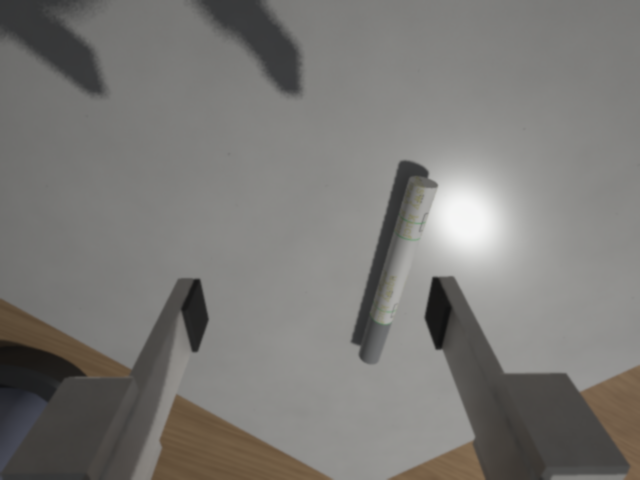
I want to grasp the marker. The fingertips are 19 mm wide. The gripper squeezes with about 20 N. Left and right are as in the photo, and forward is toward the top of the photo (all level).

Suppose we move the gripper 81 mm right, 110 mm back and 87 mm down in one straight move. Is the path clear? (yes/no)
no

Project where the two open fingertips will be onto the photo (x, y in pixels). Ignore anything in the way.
(375, 335) and (485, 334)

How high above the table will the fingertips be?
9 mm

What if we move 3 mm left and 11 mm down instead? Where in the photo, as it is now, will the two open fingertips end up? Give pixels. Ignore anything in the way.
(204, 280) and (412, 279)

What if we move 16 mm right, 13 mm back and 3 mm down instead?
(255, 320) and (463, 318)

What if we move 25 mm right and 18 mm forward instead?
(273, 256) and (512, 254)

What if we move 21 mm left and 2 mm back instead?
(146, 303) and (368, 301)

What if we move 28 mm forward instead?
(190, 231) and (441, 229)

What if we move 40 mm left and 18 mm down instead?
(114, 269) and (314, 267)

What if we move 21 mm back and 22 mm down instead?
(225, 302) and (407, 301)

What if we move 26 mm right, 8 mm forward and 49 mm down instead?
(287, 214) and (459, 213)
